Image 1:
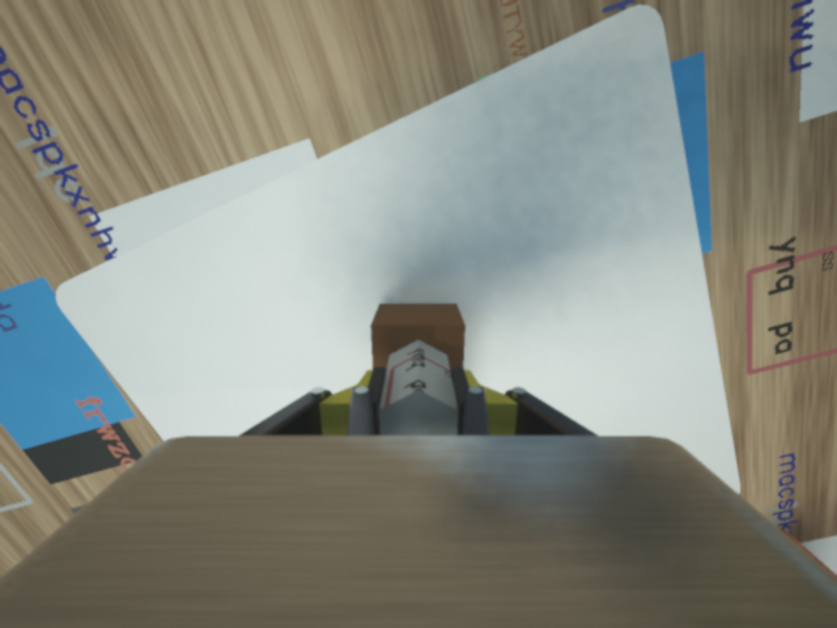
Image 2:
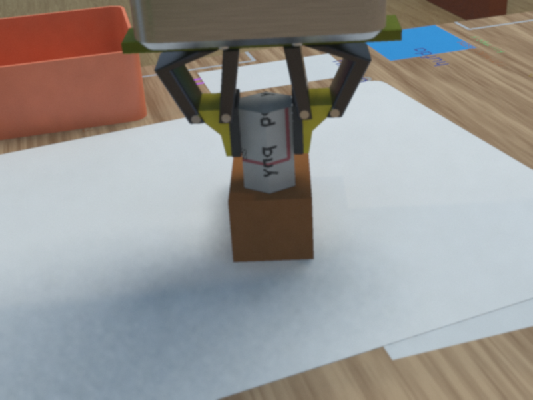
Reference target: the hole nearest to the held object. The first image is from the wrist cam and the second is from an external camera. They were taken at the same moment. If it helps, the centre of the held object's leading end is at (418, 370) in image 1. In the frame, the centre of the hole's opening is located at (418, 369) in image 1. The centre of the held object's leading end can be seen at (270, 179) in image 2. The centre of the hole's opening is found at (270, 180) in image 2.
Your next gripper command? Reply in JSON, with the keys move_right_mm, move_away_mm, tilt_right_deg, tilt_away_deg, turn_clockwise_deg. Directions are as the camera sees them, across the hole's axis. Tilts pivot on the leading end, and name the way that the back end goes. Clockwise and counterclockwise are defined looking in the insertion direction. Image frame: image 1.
{"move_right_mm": 0.0, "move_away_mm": 0.0, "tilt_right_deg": 0, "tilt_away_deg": 0, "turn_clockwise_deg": 0}
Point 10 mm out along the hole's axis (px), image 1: (418, 380)
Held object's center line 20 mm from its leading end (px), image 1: (418, 392)
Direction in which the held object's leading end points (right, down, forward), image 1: [0.00, -0.31, 0.95]
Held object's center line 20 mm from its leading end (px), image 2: (267, 145)
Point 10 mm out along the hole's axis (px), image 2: (269, 163)
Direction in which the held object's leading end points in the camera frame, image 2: [0.06, 0.88, 0.47]
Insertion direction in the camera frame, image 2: [0.05, 0.88, 0.47]
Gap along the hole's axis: 0.2 mm
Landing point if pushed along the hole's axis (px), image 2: (270, 180)
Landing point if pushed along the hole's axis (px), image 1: (418, 369)
